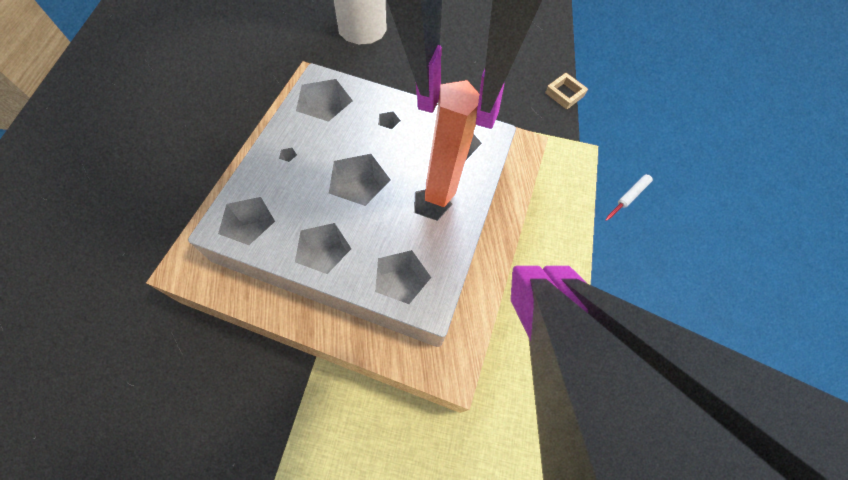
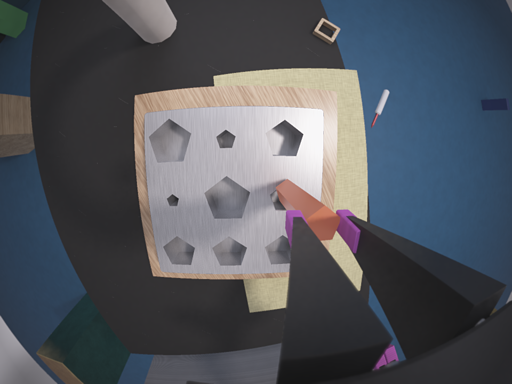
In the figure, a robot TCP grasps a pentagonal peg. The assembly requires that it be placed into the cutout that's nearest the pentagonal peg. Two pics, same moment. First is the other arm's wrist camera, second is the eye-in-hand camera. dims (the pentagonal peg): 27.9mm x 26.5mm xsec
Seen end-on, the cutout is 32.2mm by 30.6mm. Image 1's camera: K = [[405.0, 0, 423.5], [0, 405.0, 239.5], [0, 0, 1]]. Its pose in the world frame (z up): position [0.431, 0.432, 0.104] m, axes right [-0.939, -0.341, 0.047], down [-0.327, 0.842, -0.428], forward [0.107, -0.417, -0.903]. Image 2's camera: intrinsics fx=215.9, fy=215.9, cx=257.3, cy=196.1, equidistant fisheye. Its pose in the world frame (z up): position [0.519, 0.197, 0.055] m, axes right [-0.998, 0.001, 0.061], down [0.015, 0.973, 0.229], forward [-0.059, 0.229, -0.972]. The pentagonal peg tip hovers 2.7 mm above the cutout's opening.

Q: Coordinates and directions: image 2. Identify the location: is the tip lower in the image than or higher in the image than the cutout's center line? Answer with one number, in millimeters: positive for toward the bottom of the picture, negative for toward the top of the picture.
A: -10.6
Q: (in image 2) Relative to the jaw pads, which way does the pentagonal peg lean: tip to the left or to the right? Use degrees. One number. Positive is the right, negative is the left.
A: -6
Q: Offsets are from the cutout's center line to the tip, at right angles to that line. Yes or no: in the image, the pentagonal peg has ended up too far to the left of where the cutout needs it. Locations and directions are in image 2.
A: No
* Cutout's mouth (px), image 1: [431, 203]
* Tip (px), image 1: [439, 192]
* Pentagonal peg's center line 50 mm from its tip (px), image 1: [446, 158]
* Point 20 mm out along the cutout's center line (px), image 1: [433, 190]
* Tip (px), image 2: [287, 190]
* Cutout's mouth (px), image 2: [283, 199]
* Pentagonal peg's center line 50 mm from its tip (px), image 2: [298, 201]
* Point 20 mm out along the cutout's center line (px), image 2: [287, 203]
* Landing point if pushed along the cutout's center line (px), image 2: [286, 190]
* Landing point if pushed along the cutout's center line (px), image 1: [438, 194]
